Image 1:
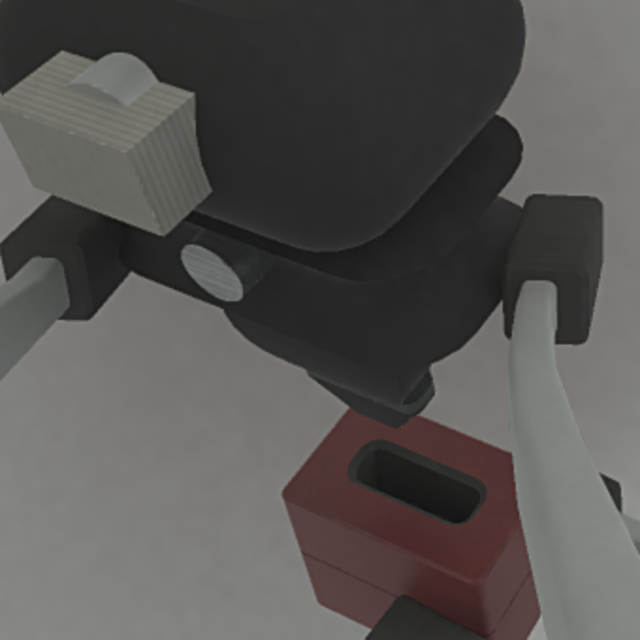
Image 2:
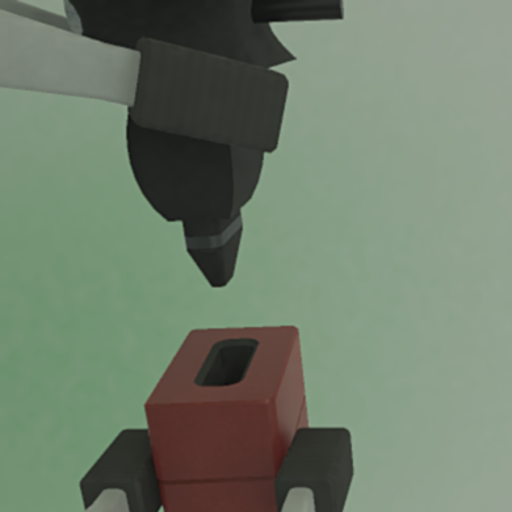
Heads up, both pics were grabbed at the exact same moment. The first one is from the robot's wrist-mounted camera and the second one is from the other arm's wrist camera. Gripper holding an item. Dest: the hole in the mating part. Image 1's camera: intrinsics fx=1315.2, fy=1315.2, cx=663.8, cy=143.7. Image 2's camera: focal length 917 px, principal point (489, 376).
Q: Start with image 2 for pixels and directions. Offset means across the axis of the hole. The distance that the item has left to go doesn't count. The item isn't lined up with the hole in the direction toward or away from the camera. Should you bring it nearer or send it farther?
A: Nearer

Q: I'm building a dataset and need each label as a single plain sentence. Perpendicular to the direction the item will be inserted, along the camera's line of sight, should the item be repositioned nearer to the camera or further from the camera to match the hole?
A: It should be repositioned nearer to the camera.

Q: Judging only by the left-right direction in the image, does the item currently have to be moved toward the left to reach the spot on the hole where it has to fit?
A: Yes

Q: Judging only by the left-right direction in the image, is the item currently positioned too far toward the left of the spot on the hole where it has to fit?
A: No

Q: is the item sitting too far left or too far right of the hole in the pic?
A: too far right

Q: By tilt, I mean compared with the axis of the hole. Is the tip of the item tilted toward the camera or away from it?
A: toward
